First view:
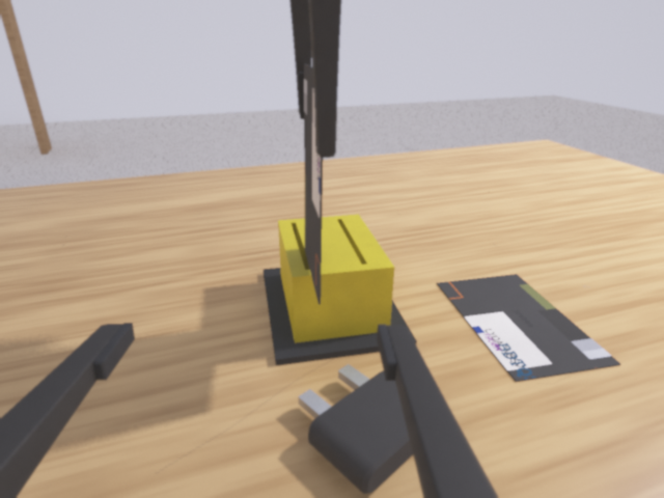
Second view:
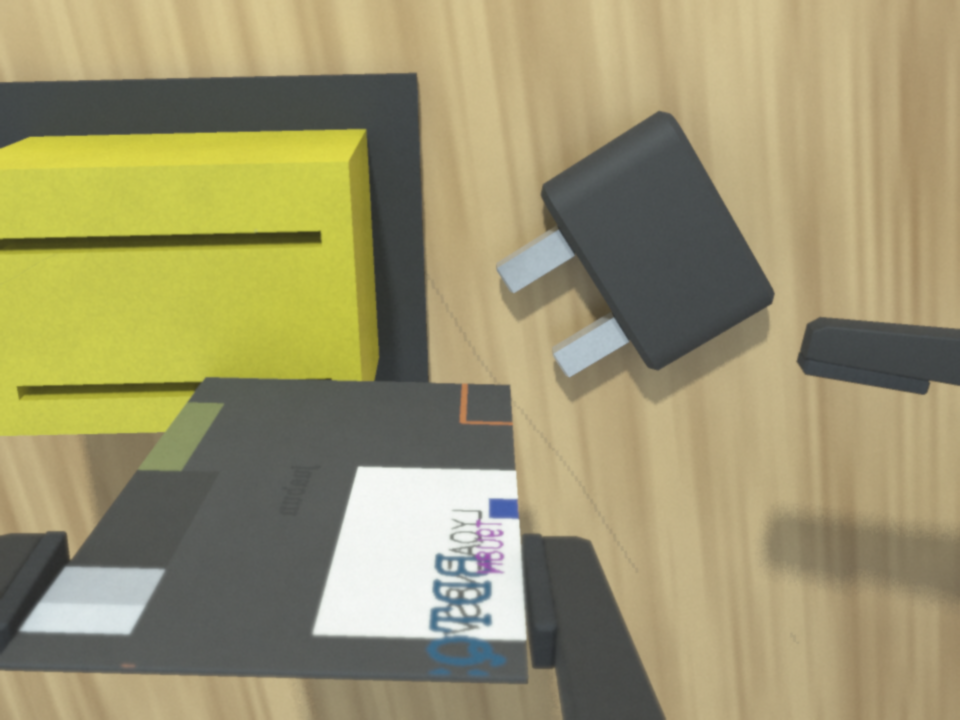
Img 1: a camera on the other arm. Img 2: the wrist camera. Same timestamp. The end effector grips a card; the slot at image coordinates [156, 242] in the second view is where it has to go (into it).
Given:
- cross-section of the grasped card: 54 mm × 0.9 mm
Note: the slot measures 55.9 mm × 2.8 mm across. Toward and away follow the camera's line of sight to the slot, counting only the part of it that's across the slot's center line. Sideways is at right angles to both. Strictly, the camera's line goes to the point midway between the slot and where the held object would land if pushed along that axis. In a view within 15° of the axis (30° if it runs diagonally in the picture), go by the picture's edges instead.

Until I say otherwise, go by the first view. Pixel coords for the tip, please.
(311, 273)
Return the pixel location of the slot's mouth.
(350, 239)
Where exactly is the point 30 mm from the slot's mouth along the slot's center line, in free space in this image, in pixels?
(351, 184)
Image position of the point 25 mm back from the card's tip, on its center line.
(311, 221)
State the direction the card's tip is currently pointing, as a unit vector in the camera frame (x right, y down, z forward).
[-0.02, 0.91, 0.42]
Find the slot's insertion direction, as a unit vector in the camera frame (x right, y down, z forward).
[0.00, 0.89, 0.45]
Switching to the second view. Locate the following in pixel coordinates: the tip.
(358, 382)
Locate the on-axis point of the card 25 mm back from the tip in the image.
(339, 438)
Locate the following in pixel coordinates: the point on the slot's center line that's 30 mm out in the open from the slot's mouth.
(100, 294)
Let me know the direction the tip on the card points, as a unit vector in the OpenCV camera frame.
[0.01, -0.32, 0.95]
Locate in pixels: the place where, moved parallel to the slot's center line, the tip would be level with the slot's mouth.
(358, 381)
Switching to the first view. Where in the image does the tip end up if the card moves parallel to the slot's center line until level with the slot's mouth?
(311, 274)
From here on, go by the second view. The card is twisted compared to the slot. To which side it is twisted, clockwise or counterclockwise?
Clockwise
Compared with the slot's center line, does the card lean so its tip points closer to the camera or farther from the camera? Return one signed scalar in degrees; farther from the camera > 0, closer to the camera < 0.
1
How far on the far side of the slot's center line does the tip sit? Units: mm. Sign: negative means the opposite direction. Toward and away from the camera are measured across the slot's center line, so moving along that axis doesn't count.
4
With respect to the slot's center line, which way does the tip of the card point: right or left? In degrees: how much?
2° right
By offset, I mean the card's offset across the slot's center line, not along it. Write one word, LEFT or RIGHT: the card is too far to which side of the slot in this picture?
RIGHT
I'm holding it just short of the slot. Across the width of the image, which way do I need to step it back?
To the left.
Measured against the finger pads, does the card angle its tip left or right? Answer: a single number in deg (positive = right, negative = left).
2
